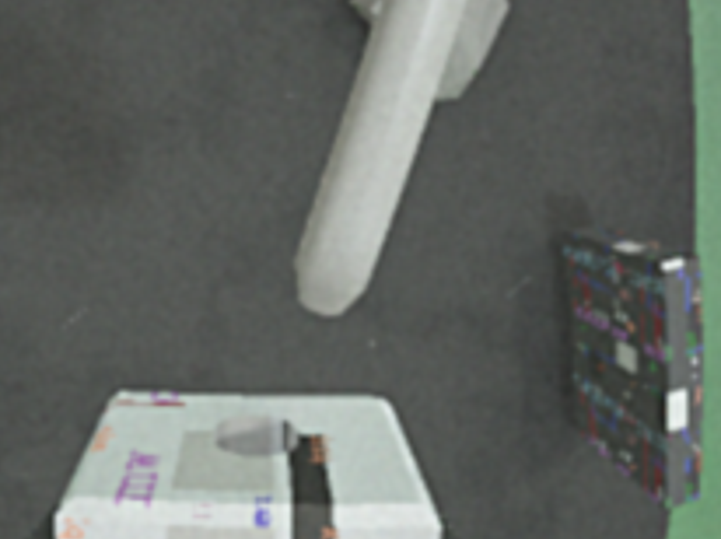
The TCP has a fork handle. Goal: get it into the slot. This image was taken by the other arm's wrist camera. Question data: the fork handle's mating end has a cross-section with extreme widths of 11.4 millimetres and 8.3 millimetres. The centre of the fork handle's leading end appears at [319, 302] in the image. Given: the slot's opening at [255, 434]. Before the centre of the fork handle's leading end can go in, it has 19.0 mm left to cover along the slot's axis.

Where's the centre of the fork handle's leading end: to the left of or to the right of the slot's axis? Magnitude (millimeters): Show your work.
Leading end at [319, 302], slot at [255, 434]
Gap along the axis ≈ 19.0 mm
Pushed straight in, it lands at [312, 449]
Its miss has a component of 57.0 px to the right
Scale that way ≈ 7.86 px/mm
Offset = 57.0 / 7.86 = 7.3 mm
Answer: right, 7.3 mm

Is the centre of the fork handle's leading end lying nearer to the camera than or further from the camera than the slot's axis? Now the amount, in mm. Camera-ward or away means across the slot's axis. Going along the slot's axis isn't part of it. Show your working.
Leading end at [319, 302], slot at [255, 434]
Gap along the axis ≈ 19.0 mm
Pushed straight in, it lands at [312, 449]
Its miss has a component of 13.1 px nearer to the camera
Scale that way ≈ 3.18 px/mm
Offset = 13.1 / 3.18 = 4.1 mm
Answer: nearer, 4.1 mm

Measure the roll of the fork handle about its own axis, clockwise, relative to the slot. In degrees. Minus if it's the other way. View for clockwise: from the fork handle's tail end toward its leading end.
2

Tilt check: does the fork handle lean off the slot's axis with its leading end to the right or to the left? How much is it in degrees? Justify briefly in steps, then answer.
Leading end at [319, 302]
30 mm back along its center line: [404, 58]
If it were straight, that would be at [326, 44]
The difference has a component of 75.4 px to the right
At about 8.9 px/mm, that's 75.4 / 8.9 = 8.5 mm
Its tail end leans asin(8.5 / 30) = 16° that way, so its leading end points to the left
Answer: left, 16°

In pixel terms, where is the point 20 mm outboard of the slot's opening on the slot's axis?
[259, 284]

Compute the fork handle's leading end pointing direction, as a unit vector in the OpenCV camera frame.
[-0.29, 0.91, 0.31]

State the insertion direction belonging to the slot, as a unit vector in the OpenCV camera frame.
[-0.02, 0.98, 0.19]

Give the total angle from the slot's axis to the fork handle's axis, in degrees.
18°
